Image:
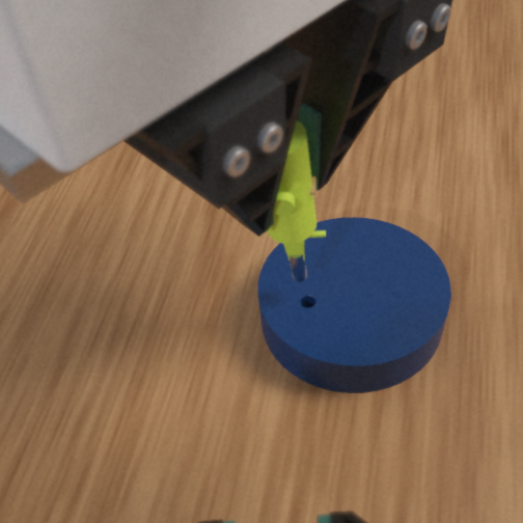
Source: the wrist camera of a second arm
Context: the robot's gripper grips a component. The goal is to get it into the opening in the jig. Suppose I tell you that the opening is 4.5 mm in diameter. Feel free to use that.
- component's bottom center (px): [299, 276]
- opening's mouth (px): [307, 301]
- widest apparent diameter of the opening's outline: 15 px
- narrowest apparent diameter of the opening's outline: 12 px
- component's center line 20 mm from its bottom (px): [291, 226]
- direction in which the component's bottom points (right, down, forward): [0.11, 0.52, 0.85]
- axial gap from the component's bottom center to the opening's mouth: 9 mm

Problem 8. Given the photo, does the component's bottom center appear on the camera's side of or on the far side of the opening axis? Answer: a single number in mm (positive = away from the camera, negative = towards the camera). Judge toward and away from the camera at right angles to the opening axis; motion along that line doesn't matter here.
2

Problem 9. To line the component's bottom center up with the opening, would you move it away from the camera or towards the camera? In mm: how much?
2 mm towards

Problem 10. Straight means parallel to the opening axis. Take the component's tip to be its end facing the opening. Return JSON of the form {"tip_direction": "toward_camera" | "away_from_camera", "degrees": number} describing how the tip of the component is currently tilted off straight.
{"tip_direction": "away_from_camera", "degrees": 2}

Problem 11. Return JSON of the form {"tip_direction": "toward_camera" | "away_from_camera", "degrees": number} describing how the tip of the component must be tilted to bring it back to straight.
{"tip_direction": "toward_camera", "degrees": 2}

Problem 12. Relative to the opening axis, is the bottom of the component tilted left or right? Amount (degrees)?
5° right

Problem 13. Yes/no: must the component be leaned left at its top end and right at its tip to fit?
no
